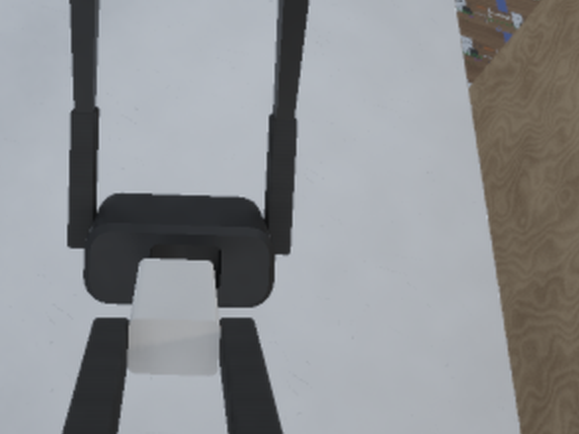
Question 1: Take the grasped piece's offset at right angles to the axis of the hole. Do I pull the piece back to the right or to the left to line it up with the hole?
right
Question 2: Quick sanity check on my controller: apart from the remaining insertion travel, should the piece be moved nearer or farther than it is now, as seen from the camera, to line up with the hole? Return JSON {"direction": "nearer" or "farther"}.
{"direction": "farther"}
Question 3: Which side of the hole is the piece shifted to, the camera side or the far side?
The camera side, 2.3 mm.
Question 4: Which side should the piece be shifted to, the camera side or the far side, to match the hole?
The far side, 2.3 mm.
